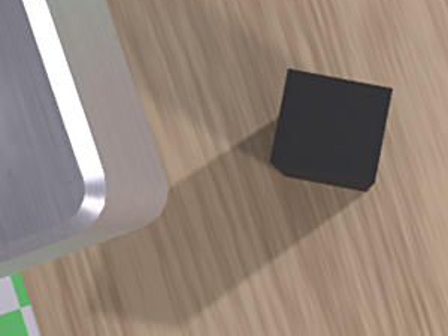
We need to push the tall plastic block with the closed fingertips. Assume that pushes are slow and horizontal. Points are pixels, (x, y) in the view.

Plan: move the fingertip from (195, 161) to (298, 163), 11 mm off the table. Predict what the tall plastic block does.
It slides, and turns counterclockwise by about 15° (seen from above).
